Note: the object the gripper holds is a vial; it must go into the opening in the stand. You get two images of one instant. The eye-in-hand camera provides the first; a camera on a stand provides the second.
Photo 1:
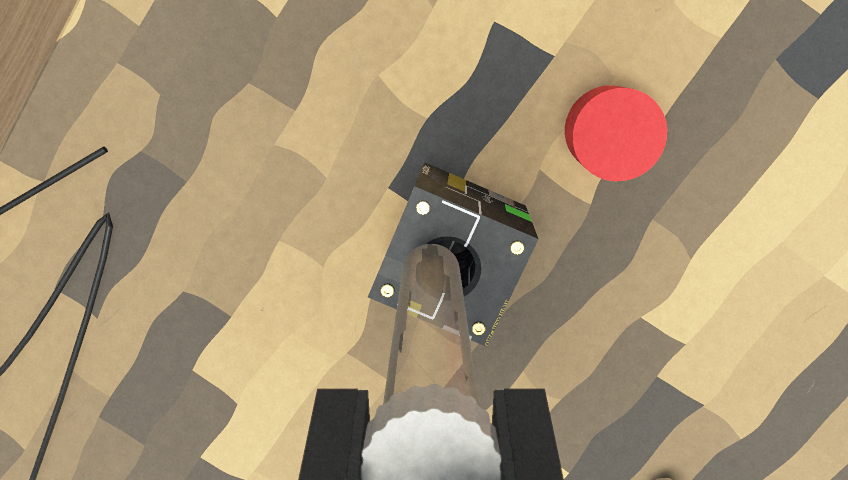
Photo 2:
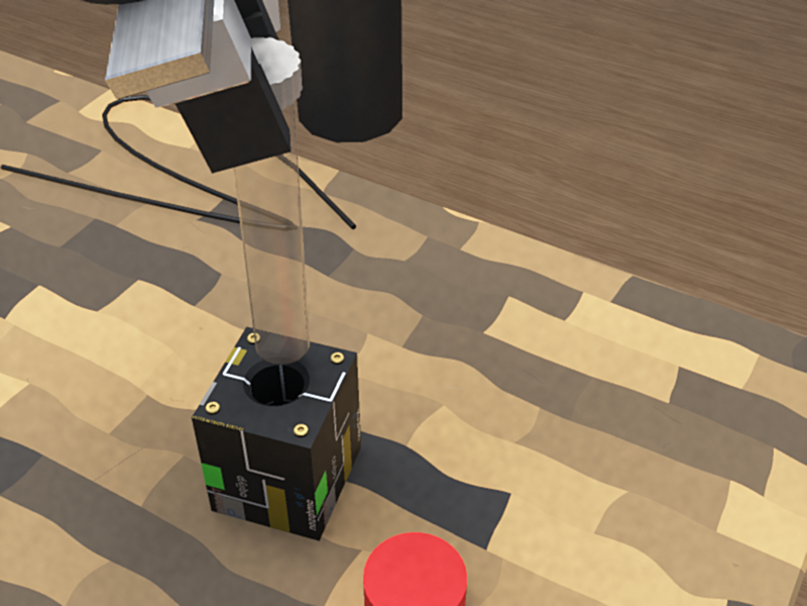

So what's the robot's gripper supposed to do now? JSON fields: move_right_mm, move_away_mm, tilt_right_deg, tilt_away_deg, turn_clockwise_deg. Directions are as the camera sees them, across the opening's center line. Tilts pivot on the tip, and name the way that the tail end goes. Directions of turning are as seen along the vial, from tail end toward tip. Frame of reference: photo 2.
{"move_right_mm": -3.6, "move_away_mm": -4.8, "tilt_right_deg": -1, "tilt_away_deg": 3, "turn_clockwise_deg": 0}
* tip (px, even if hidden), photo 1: [430, 270]
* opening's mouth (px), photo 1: [447, 268]
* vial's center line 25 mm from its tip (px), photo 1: [430, 295]
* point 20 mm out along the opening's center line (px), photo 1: [445, 287]
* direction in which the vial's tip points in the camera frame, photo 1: [0.00, -0.24, 0.97]
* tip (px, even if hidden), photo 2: [282, 345]
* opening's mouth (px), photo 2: [276, 381]
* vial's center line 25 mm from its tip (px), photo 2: [278, 295]
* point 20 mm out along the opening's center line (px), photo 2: [271, 341]
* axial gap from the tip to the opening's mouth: 12.4 mm
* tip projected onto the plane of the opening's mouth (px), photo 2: [285, 369]
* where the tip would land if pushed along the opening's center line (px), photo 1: [432, 259]

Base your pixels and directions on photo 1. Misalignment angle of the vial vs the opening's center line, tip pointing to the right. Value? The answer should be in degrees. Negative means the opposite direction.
-3

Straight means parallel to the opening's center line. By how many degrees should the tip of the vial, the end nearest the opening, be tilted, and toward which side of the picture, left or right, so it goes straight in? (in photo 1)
3° to the right
